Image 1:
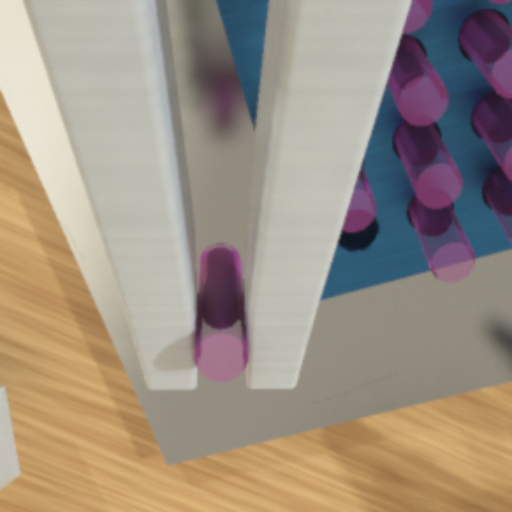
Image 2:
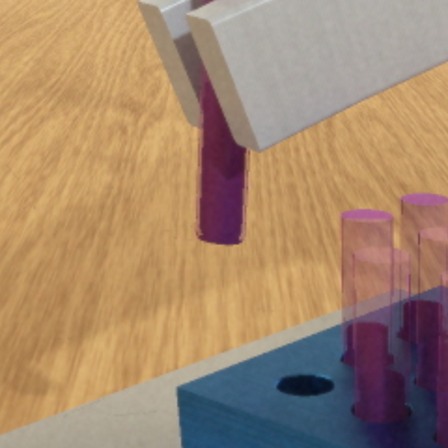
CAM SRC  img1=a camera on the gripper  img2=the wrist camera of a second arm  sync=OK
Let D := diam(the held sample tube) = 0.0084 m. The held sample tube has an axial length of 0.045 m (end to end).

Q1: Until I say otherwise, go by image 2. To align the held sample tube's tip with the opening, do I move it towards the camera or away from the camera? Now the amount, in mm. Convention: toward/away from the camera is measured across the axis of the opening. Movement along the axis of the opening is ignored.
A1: towards, 26 mm
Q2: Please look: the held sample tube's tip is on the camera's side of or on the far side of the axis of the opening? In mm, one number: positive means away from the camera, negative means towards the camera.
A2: +26
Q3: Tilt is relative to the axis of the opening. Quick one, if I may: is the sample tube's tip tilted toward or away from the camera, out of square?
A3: Toward
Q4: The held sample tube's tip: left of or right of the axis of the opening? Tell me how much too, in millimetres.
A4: left, 13 mm
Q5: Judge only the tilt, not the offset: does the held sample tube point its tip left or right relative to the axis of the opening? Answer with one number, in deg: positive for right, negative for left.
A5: -6.2
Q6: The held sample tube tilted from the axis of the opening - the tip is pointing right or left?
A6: left
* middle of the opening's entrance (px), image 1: (356, 231)
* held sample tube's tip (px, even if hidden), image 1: (220, 261)
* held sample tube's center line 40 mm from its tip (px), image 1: (221, 345)
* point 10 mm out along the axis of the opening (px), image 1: (362, 251)
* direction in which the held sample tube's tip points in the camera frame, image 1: [-0.02, -0.49, 0.87]
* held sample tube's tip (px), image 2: (220, 239)
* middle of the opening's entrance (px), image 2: (305, 384)
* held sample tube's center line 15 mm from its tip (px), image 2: (224, 150)
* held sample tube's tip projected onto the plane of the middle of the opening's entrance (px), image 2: (226, 331)
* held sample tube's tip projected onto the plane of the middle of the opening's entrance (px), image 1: (220, 226)
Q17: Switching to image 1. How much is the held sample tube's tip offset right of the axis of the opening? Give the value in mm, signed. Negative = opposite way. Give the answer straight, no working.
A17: -29
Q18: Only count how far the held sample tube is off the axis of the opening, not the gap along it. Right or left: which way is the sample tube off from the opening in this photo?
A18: It's off to the left.
